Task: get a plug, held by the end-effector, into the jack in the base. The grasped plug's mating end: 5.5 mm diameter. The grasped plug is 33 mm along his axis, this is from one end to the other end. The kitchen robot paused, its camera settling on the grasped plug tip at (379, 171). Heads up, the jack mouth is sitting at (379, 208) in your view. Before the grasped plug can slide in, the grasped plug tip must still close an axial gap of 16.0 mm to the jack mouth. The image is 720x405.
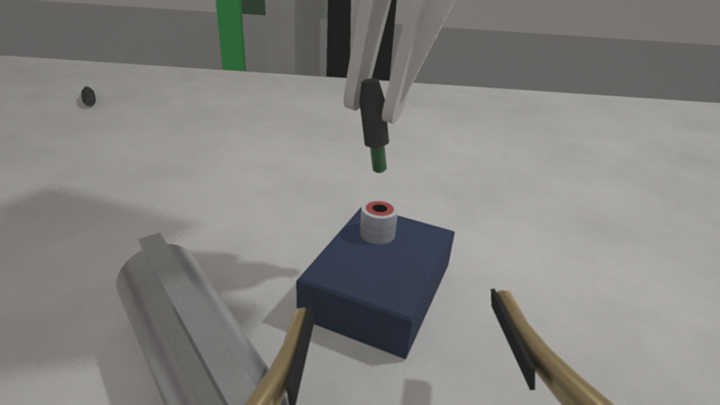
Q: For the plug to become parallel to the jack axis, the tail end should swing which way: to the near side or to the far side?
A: Near side
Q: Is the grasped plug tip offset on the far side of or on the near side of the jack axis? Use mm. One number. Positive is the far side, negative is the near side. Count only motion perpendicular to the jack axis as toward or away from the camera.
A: +0.2
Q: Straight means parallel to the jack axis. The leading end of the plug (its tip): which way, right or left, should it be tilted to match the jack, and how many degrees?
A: Left, 10.3°
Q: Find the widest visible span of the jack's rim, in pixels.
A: 16 px
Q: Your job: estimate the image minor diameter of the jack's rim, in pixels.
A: 8 px
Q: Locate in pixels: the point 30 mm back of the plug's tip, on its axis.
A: (371, 90)
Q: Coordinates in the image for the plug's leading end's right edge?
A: (385, 170)
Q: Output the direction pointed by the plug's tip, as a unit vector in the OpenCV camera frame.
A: [0.12, 0.88, 0.46]
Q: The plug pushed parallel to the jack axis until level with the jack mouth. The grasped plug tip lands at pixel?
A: (376, 207)
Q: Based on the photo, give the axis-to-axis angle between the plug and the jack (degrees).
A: 10.6 deg
